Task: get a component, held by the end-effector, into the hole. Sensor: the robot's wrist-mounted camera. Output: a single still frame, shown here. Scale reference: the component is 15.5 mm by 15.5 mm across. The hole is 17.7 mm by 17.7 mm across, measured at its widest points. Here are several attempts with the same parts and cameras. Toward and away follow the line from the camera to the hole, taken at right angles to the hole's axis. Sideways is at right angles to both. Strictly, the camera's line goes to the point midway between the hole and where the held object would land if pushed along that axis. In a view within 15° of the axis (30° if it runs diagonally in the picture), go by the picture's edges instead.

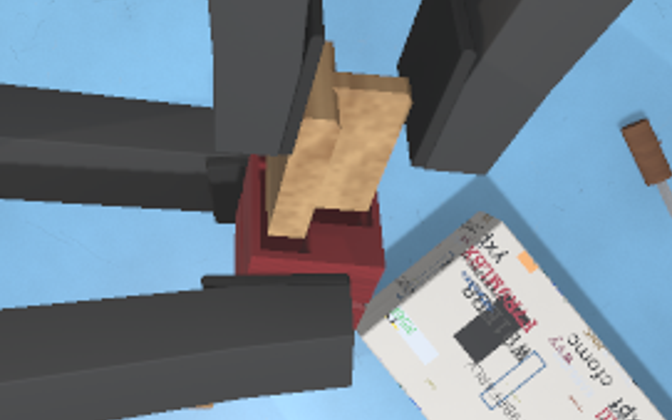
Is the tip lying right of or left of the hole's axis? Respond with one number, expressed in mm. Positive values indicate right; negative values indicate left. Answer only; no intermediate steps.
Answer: 0
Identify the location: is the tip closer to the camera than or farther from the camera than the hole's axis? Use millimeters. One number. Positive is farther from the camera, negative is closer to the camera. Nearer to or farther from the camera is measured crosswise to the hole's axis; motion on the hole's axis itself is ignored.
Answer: 0
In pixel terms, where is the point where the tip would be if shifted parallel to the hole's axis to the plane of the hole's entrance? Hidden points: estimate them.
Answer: (313, 203)

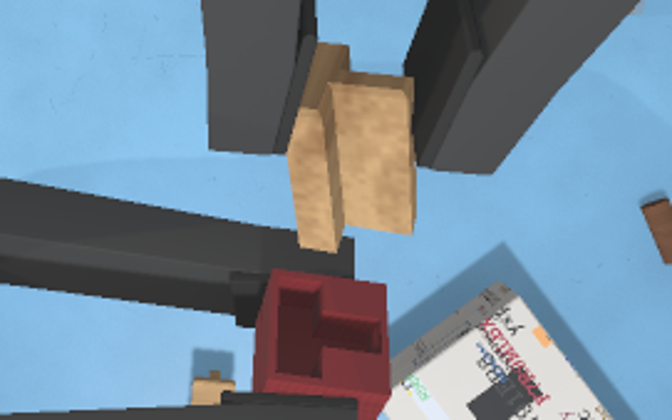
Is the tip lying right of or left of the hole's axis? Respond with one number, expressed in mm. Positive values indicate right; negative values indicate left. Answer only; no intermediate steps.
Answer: -2
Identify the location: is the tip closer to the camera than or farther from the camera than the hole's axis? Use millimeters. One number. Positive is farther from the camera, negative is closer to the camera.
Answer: 5
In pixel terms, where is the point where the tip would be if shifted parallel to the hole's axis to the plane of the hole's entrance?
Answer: (328, 300)

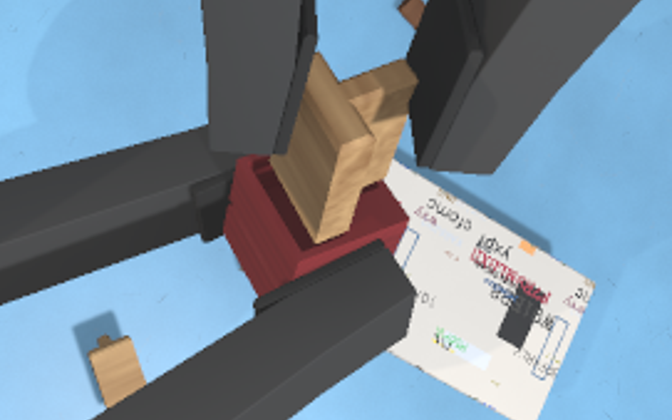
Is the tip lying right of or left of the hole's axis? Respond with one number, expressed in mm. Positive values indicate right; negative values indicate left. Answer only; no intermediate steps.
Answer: 2
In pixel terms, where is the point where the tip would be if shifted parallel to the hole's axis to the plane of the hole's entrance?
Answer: (333, 191)

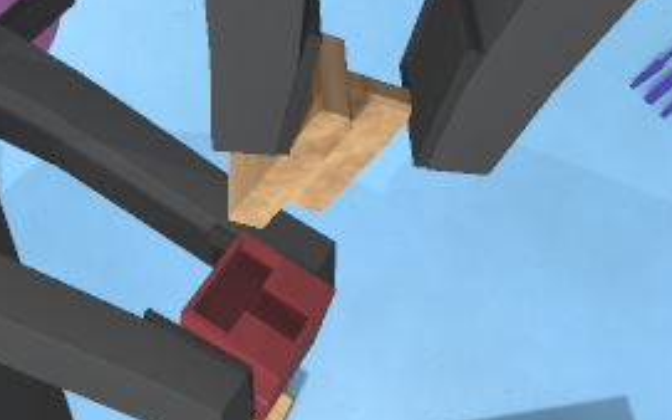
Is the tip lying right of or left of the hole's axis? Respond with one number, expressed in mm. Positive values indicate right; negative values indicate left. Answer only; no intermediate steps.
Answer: -3
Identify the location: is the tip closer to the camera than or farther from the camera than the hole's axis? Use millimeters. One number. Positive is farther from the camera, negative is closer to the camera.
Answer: 2
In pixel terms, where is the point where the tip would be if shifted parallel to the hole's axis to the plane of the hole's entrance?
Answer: (247, 286)

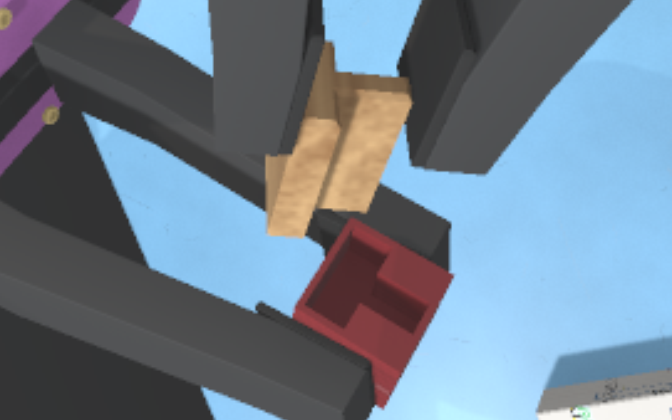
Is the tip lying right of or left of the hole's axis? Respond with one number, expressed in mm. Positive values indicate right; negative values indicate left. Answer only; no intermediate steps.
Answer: -13
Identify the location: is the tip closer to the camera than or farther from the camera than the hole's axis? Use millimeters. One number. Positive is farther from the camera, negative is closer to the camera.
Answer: 2
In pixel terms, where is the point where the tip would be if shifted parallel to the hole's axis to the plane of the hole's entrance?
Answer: (305, 260)

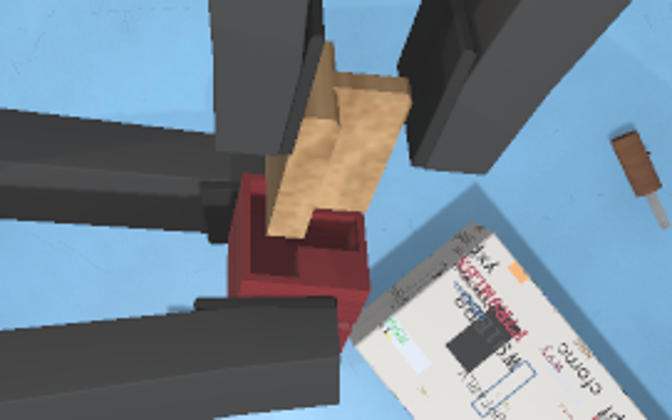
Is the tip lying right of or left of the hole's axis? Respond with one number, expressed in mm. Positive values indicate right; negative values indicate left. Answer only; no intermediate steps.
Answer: 0
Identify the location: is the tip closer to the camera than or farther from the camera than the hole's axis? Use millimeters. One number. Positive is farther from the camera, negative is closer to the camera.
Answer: 0
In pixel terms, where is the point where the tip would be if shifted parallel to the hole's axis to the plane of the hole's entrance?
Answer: (304, 229)

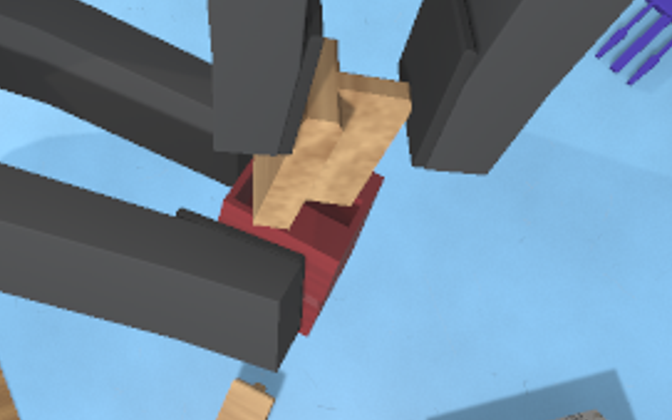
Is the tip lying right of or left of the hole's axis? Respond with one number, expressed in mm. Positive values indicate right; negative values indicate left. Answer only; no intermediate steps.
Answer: -1
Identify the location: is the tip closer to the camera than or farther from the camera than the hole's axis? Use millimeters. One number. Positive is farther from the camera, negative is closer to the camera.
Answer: -4
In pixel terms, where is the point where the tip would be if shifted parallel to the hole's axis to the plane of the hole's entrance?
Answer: (295, 204)

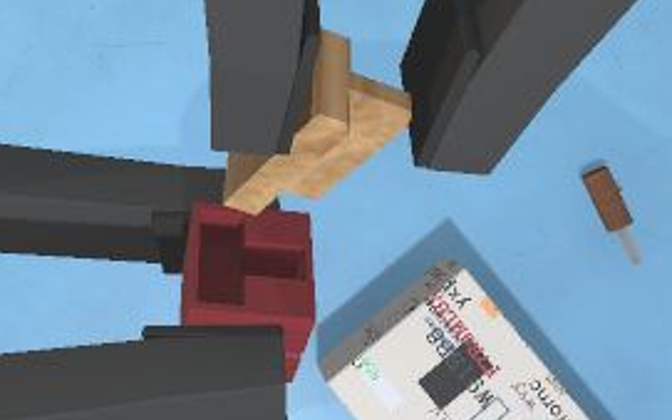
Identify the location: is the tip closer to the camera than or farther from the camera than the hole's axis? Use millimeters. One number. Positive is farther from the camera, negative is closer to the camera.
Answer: 5
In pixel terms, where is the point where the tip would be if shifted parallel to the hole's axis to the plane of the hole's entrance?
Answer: (255, 233)
